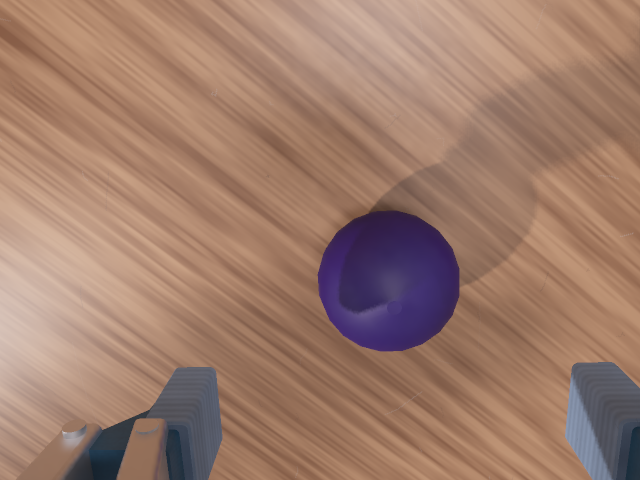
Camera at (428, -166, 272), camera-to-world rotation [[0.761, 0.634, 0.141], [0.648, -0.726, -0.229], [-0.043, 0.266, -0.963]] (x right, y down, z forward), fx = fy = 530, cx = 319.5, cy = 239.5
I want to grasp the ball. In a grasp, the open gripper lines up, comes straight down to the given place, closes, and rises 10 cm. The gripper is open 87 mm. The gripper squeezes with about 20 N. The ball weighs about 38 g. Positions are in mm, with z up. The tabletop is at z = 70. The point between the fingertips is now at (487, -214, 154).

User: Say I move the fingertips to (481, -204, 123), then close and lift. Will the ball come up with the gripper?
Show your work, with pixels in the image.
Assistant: Open fingertips: (246, 314) and (536, 309)
Their height above the table: 53 mm
Way in: clear.
Between the pads: nothing. They close 4 mm short of it.
Answer: No

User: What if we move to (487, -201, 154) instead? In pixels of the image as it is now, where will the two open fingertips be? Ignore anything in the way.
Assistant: (252, 369) and (609, 365)

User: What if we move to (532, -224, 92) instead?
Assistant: (331, 398) and (562, 396)

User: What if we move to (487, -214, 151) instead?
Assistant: (222, 397) and (562, 394)
